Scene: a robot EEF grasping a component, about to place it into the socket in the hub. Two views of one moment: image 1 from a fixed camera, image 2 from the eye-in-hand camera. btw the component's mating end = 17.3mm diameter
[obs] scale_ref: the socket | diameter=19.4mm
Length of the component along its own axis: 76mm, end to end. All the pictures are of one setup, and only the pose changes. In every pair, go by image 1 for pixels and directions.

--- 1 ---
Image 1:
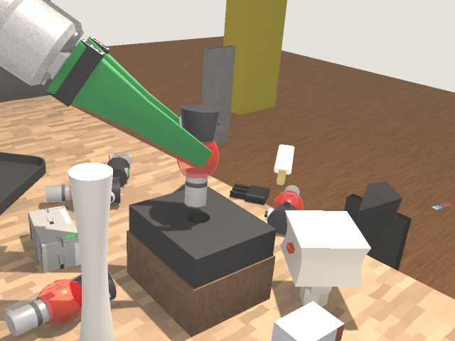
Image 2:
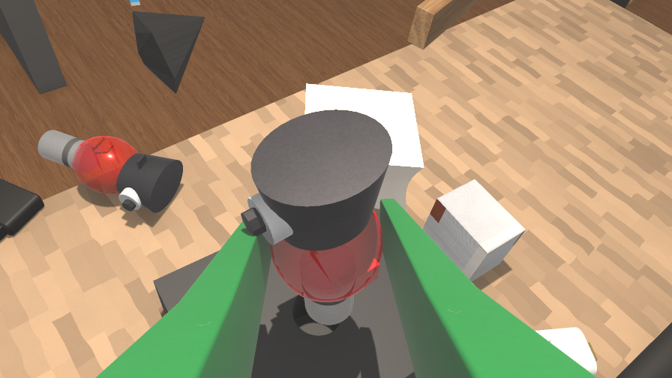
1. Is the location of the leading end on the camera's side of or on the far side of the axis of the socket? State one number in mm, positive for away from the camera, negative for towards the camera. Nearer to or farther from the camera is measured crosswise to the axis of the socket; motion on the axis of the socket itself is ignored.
-3
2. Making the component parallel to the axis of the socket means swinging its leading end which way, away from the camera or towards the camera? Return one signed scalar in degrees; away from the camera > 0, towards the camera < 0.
+8
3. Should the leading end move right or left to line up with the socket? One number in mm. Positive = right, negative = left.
+3
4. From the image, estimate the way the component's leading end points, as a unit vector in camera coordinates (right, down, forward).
[-0.07, 0.96, 0.28]
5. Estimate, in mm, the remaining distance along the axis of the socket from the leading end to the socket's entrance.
14 mm

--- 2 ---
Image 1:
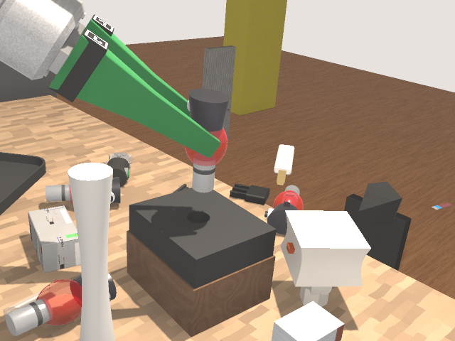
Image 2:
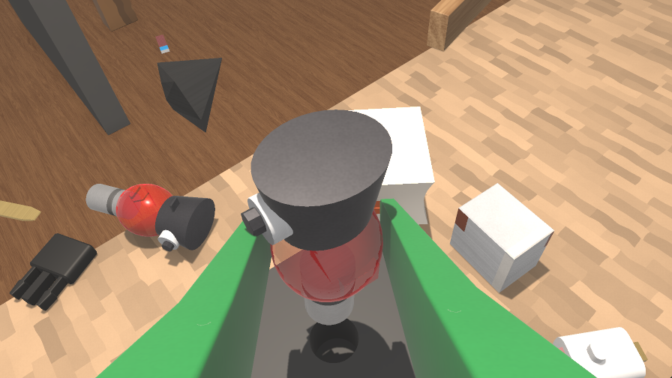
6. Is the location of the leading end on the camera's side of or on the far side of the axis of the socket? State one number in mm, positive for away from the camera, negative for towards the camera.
0
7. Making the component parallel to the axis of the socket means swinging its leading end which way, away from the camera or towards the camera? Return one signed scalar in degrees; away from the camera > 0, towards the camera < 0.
-2
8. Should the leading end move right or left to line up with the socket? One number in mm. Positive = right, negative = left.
-2
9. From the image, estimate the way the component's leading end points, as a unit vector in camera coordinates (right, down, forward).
[-0.08, 0.89, 0.44]
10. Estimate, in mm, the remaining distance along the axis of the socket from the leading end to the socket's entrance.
27 mm

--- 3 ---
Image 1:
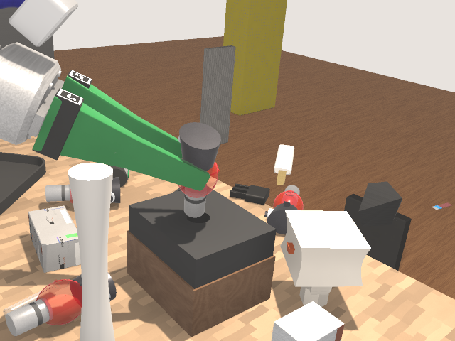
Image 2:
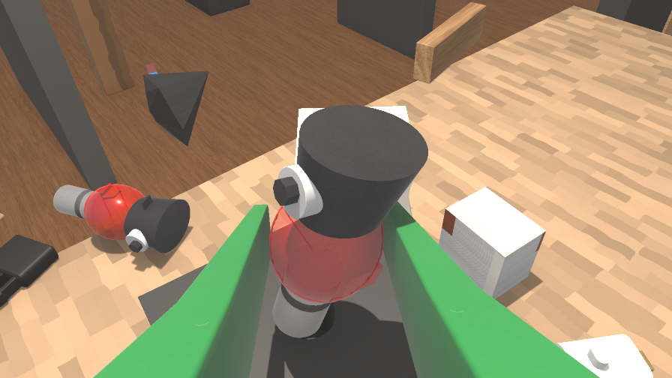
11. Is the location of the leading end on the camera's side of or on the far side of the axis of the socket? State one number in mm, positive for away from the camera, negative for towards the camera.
+3
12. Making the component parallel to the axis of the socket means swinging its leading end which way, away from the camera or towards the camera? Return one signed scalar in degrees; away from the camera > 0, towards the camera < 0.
-16
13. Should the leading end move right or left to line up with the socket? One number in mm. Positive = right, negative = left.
+4
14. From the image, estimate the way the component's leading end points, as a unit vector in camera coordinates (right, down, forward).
[-0.10, 0.76, 0.65]
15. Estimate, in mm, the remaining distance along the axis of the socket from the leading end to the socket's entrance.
4 mm

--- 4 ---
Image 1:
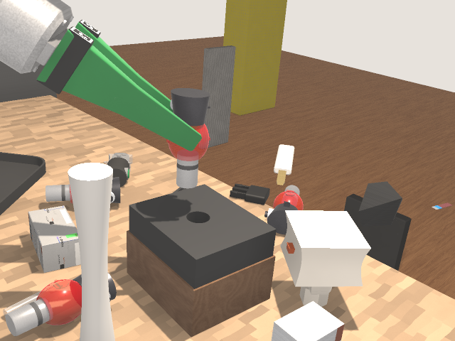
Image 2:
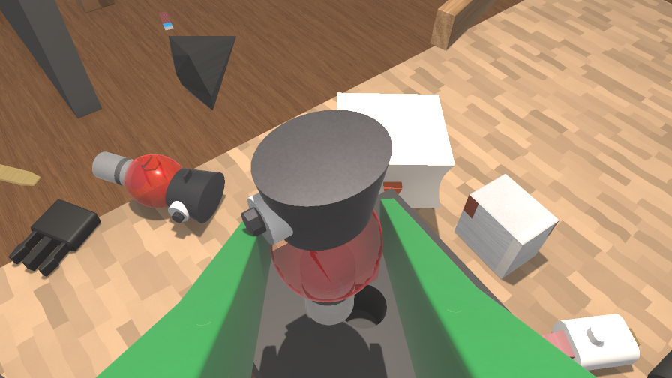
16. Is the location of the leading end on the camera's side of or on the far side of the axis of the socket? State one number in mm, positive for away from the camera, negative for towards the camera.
+14
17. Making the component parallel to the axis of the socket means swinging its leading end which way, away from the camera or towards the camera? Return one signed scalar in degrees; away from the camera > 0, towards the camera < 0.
+3
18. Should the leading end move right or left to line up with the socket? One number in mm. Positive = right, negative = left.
+11
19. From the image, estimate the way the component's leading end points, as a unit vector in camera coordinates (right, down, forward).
[-0.06, 0.93, 0.36]
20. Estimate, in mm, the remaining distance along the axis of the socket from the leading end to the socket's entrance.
22 mm

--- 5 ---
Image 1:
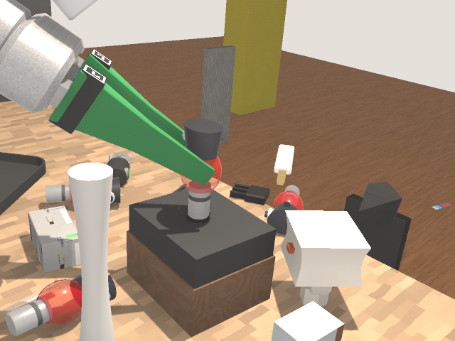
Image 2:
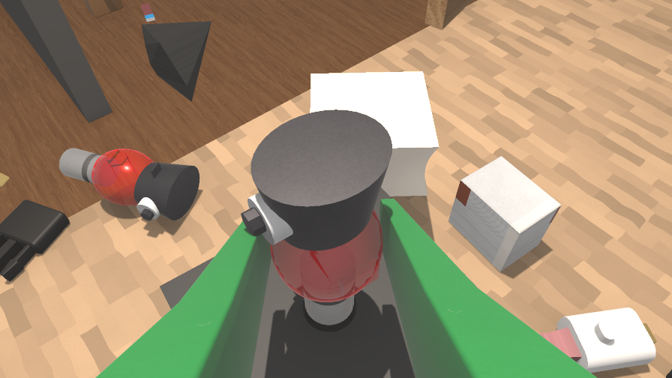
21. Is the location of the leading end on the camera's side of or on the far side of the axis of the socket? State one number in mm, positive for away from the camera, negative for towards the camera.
0
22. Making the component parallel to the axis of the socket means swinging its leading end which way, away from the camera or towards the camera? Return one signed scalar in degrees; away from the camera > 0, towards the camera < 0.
0
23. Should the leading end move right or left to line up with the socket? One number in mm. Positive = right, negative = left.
0
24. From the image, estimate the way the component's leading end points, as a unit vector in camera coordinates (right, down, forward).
[-0.07, 0.91, 0.41]
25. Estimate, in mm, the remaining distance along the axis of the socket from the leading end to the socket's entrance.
2 mm
